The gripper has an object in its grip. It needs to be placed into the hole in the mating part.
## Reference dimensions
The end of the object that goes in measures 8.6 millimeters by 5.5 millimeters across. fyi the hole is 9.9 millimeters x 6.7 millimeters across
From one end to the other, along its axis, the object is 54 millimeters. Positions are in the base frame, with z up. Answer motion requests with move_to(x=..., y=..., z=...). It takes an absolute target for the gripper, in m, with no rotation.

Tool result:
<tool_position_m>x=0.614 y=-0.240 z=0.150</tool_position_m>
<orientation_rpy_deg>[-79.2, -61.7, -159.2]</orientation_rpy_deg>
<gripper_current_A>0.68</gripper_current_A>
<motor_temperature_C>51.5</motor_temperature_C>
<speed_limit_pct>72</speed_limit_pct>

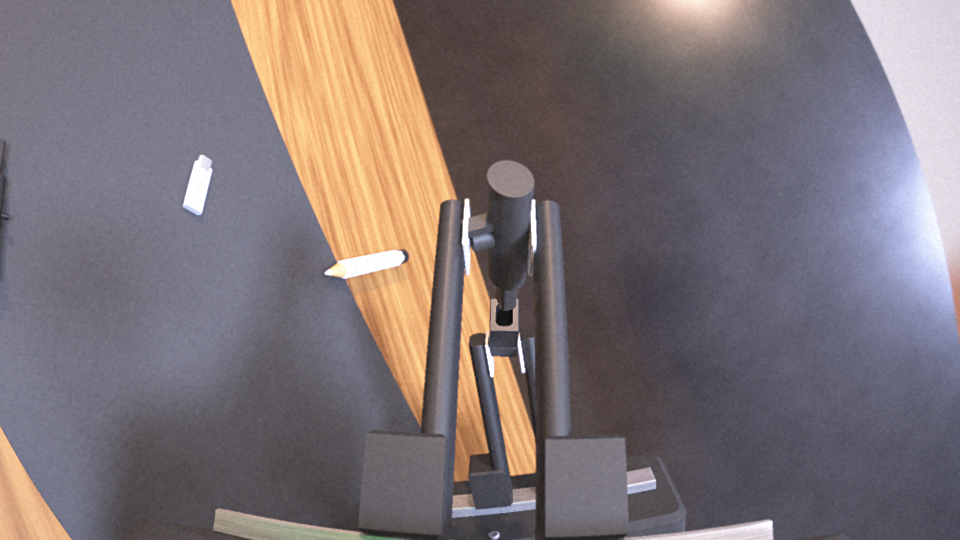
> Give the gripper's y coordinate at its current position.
-0.240 m
